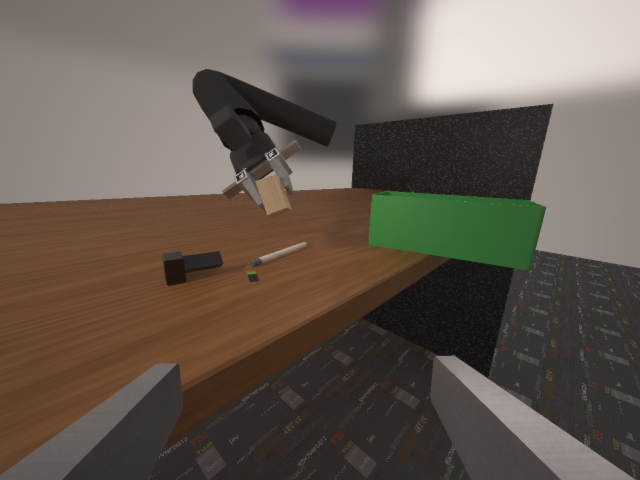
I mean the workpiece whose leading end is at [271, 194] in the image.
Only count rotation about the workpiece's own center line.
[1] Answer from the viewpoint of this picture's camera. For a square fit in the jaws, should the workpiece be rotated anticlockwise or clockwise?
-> anticlockwise
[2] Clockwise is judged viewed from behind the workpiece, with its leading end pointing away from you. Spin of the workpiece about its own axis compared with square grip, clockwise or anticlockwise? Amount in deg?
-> anticlockwise, 14 degrees
